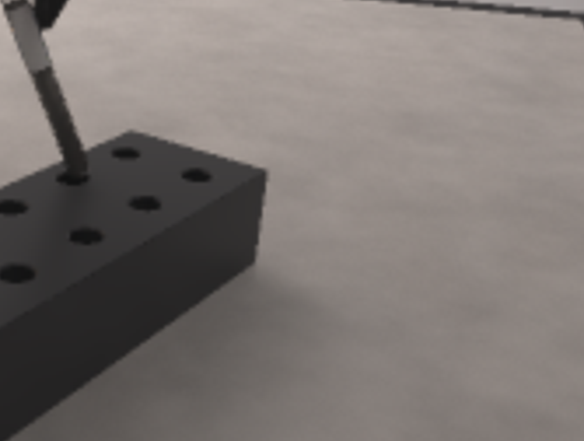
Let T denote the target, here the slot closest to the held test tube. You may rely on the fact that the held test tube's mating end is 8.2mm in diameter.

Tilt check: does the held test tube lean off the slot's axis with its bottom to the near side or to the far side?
Far side
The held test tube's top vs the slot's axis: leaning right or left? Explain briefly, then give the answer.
Bottom at (79, 170)
50 mm back along its center line: (26, 31)
If it were straight, that would be at (81, 16)
The difference has a component of 54.3 px left
At about 3.3 px/mm, that's 54.3 / 3.3 = 16.5 mm
Its top leans asin(16.5 / 50) = 19° that way, so its bottom points right
Answer: Left
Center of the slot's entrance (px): (72, 178)
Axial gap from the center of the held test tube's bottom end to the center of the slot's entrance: 1.5 mm
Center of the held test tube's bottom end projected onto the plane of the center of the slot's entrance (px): (79, 174)
